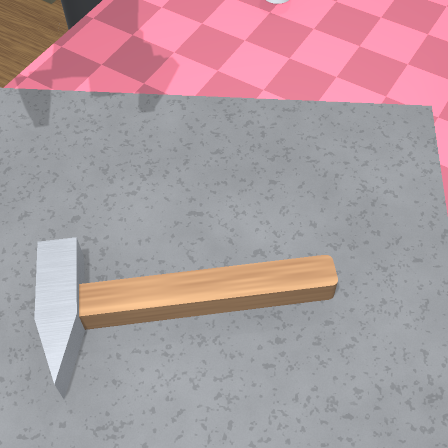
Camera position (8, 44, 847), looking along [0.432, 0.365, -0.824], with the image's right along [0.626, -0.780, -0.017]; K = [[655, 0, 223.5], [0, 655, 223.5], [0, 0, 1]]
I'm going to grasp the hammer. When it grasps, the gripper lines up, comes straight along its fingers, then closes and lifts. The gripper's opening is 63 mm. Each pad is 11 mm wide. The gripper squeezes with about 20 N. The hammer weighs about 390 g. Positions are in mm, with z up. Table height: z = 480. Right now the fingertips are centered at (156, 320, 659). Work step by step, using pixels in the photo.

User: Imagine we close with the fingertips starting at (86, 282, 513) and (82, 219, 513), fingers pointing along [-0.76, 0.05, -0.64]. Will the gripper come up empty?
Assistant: Open fingertips: (7, 252) and (75, 316)
Their height above the table: 33 mm
Way in: clear.
Between the pads: nothing. They close 6 mm to the side of it.
Answer: Yes.
